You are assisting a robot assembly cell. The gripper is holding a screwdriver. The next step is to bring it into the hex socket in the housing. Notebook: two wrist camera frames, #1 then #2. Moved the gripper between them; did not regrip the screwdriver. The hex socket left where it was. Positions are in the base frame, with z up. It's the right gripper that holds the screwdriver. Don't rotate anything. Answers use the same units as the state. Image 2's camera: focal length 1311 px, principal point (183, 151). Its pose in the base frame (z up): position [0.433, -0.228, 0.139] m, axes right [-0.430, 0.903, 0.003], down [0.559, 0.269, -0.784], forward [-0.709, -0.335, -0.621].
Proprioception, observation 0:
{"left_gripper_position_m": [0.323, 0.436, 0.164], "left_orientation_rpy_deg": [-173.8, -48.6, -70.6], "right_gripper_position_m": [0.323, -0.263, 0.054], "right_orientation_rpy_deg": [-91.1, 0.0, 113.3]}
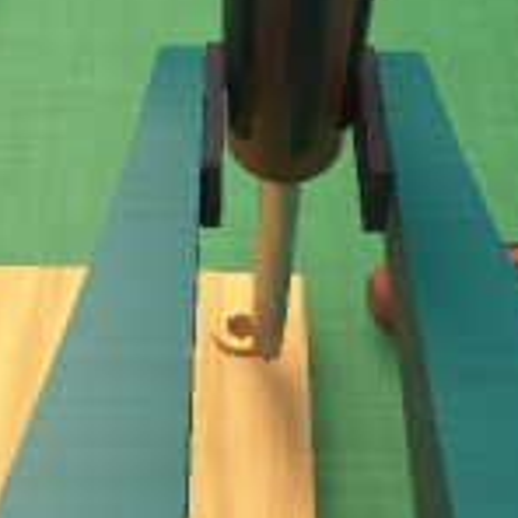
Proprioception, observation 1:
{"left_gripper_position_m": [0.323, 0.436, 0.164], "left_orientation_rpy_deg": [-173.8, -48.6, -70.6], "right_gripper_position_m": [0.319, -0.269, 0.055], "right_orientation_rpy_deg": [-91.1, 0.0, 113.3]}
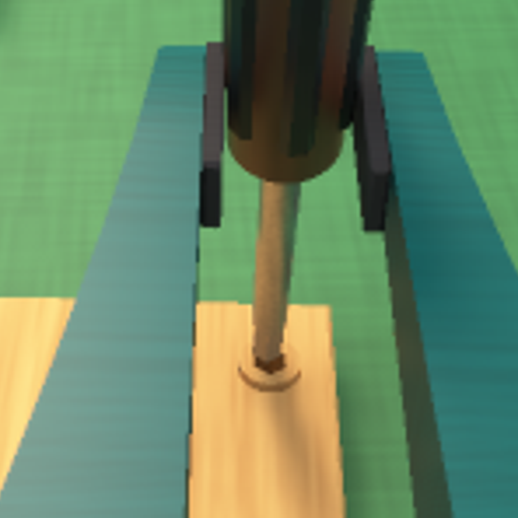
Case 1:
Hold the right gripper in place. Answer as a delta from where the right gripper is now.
[0.000, 0.000, 0.000]
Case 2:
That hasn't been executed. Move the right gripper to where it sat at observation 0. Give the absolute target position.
[0.323, -0.263, 0.054]
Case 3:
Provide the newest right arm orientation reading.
[-91.1, 0.0, 113.3]
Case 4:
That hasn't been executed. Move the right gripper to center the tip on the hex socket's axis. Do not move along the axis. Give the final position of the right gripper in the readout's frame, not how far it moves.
[0.319, -0.268, 0.055]
